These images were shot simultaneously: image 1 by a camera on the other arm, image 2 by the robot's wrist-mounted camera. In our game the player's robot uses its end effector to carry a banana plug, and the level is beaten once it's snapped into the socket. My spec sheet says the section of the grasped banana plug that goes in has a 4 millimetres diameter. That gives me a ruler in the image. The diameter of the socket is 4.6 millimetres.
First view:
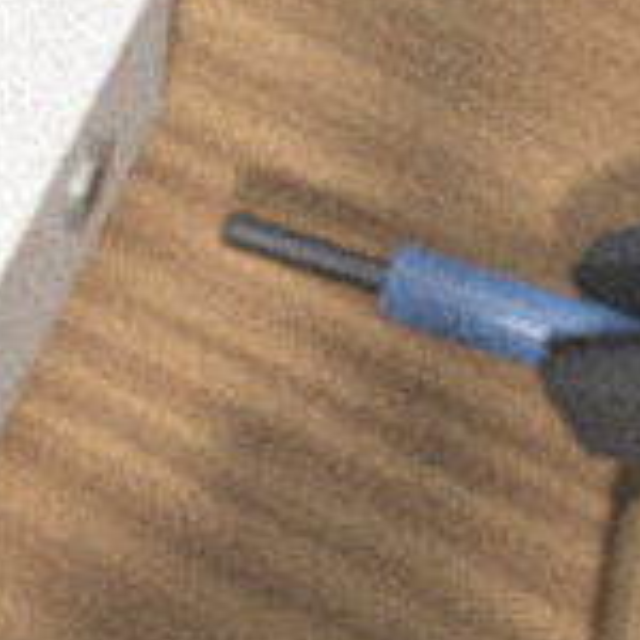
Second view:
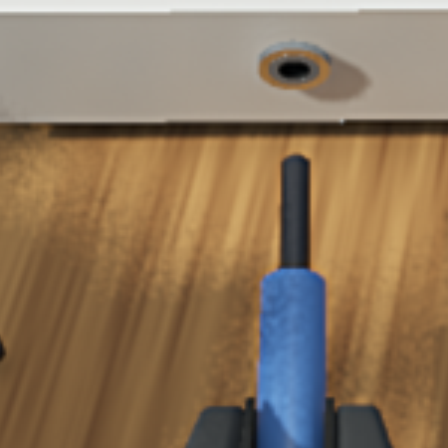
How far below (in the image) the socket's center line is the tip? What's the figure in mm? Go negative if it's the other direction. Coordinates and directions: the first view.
-0.4
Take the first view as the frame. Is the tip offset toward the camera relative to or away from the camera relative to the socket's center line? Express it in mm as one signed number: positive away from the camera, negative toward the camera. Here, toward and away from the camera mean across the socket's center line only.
0.3
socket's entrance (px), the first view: (94, 188)
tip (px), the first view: (225, 226)
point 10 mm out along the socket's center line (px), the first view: (183, 217)
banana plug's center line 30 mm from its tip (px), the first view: (504, 317)
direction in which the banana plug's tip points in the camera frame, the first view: [-0.92, -0.30, 0.25]
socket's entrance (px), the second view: (294, 70)
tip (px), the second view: (296, 159)
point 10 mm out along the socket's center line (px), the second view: (292, 131)
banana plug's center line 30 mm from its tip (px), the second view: (292, 374)
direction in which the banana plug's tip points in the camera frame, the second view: [-0.01, -0.81, 0.59]
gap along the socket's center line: 14.4 mm
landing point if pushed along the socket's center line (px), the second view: (297, 69)
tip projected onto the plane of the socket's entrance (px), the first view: (96, 184)
